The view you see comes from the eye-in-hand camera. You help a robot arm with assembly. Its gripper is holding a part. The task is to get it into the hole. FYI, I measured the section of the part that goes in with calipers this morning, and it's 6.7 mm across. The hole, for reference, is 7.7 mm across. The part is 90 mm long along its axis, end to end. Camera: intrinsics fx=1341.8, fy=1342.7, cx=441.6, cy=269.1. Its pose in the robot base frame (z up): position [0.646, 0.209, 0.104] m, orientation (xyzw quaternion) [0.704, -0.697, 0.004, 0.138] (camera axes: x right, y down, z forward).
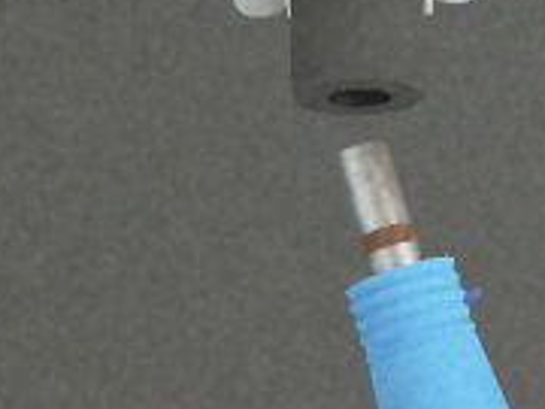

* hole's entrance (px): (359, 98)
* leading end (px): (359, 150)
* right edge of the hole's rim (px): (391, 97)
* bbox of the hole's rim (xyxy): [327, 89, 391, 107]
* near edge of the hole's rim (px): (359, 89)
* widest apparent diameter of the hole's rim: 63 px
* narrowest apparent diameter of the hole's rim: 18 px
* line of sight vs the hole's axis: 74 degrees
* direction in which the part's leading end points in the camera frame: [-0.30, -0.94, 0.15]
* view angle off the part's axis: 76 degrees
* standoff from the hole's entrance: 5.9 mm
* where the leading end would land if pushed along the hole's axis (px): (358, 103)
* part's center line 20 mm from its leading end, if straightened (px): (365, 314)
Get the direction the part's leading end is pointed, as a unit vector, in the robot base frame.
[0.89, 0.26, -0.38]
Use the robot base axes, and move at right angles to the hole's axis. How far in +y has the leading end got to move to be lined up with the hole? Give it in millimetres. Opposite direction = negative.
0.2
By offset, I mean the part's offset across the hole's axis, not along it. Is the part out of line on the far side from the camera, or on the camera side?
On the far side from the camera, 2.3 mm.
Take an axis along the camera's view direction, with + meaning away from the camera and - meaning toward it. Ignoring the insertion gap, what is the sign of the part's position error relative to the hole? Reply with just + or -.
+
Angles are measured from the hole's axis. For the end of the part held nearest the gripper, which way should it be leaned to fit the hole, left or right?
left
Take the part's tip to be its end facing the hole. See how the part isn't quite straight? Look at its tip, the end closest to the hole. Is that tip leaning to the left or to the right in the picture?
Left
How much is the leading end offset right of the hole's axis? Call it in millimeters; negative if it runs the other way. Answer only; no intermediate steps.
-0.2
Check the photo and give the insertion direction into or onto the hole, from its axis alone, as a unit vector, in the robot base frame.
[0.94, 0.00, -0.35]
